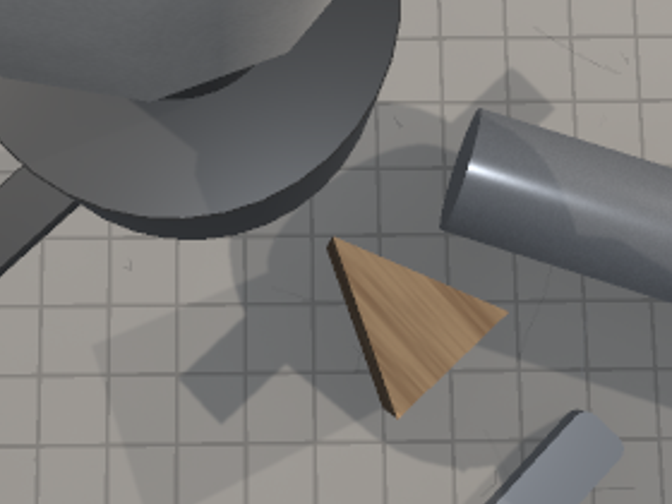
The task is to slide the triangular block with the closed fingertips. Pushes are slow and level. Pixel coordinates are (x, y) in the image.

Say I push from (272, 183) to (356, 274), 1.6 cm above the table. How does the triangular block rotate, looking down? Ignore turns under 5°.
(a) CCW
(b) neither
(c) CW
b
